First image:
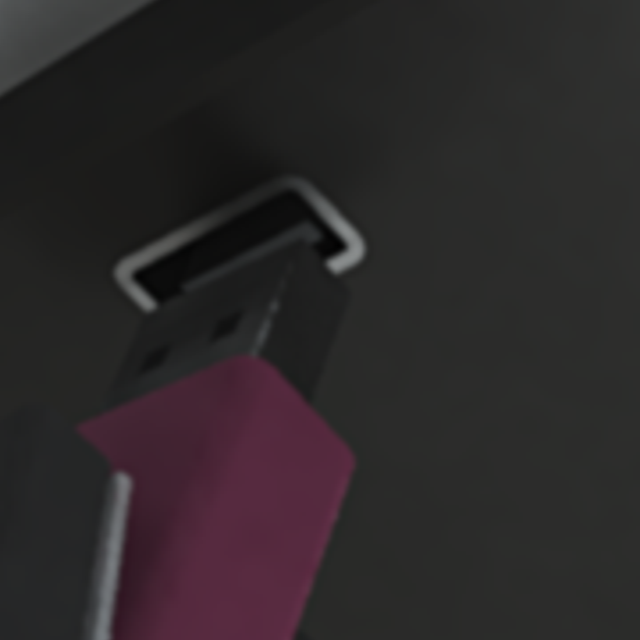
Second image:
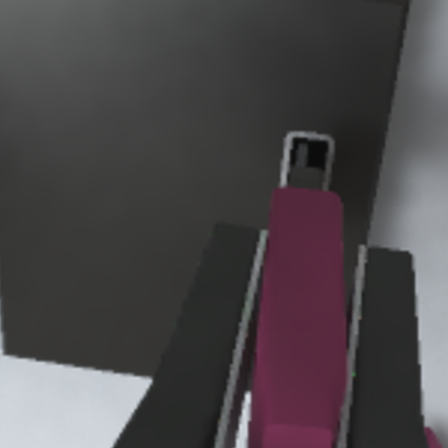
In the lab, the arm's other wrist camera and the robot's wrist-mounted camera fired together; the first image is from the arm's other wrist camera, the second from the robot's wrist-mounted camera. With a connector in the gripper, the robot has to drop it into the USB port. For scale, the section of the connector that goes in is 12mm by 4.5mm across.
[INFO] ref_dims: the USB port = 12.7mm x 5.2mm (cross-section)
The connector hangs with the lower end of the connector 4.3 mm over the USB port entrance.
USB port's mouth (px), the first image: (237, 261)
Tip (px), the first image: (247, 301)
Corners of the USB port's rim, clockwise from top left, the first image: (125, 273), (293, 184), (353, 248), (185, 332)
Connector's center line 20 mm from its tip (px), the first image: (133, 568)
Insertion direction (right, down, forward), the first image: [0.24, -0.70, 0.68]
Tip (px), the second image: (300, 204)
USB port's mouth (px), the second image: (305, 177)
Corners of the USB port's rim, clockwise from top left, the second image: (292, 135), (329, 140), (318, 217), (282, 212)
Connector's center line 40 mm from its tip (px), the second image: (294, 385)
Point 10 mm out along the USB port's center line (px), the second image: (300, 214)
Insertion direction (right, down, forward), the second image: [0.03, -0.52, 0.85]
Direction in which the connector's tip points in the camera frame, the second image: [-0.02, -0.48, 0.88]
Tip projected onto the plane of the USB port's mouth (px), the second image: (302, 188)
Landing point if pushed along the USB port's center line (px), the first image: (264, 250)
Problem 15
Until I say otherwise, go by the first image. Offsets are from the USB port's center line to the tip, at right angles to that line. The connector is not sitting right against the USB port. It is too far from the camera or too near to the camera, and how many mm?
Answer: Too near to the camera, by 1.4 mm.
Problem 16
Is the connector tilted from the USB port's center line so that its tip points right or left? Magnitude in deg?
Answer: Right, 4 degrees
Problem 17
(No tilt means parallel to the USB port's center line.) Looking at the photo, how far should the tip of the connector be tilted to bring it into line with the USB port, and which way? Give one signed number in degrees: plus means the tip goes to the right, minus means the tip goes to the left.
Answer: -4°
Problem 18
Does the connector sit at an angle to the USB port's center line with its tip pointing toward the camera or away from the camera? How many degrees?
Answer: Toward, 1 degree
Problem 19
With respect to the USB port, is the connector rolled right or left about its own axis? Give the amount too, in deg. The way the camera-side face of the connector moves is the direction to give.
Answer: 0 degrees
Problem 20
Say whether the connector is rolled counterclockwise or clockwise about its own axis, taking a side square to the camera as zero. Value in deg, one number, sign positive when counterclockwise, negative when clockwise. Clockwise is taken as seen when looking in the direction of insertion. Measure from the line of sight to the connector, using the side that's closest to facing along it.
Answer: -33
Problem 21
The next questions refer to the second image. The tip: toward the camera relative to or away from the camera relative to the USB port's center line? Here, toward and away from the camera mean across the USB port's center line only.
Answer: Away
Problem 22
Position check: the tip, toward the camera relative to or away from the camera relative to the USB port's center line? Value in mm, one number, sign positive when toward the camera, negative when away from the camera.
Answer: -1.9
